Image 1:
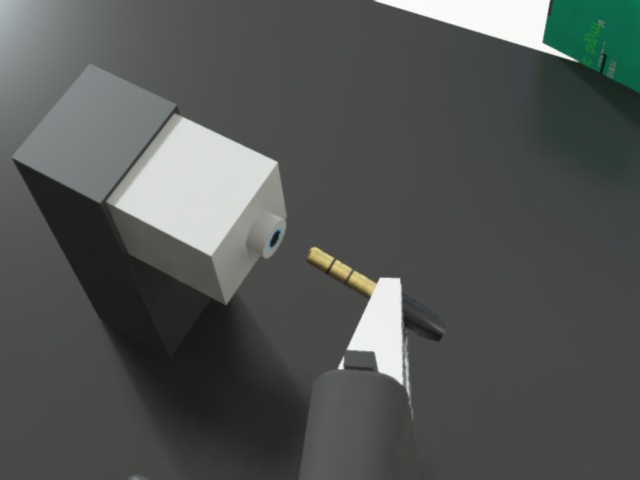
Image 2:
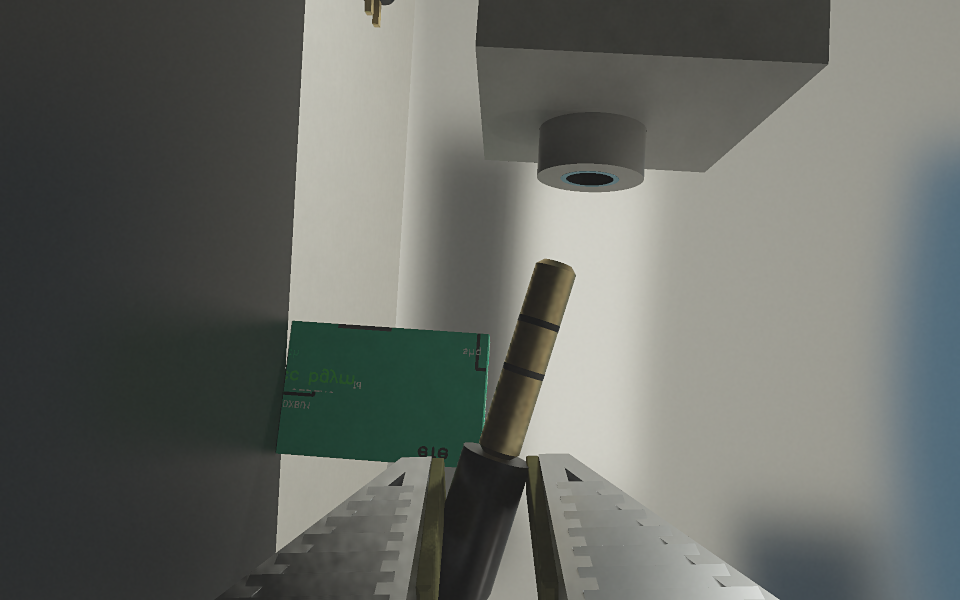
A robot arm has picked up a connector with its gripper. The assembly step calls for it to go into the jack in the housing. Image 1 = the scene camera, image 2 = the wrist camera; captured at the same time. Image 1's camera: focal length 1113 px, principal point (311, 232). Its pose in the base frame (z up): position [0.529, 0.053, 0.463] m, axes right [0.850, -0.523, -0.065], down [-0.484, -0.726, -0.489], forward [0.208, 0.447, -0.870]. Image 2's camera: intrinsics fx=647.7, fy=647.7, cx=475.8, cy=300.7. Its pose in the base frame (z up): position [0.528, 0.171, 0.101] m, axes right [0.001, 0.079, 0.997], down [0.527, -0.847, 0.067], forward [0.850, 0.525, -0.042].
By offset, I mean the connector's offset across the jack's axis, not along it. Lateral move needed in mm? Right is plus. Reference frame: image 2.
4.0 mm
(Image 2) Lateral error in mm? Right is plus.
-4.0 mm
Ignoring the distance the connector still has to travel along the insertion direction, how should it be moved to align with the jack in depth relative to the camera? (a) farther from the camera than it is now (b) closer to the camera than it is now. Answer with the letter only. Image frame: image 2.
b
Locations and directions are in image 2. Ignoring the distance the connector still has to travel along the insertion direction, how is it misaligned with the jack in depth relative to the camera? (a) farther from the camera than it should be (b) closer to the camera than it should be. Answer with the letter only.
a
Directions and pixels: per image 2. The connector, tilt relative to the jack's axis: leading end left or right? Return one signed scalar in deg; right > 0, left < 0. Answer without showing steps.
14
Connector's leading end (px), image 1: (308, 253)
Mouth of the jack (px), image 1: (274, 239)
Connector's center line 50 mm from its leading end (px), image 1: (428, 324)
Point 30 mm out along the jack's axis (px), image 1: (346, 274)
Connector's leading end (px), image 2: (557, 263)
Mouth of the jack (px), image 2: (589, 179)
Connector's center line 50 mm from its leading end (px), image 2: (455, 585)
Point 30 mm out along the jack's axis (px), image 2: (577, 382)
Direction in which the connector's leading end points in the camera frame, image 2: [0.31, -0.95, 0.04]
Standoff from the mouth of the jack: 12.5 mm
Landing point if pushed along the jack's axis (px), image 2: (562, 182)
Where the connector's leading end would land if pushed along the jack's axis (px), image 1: (279, 238)
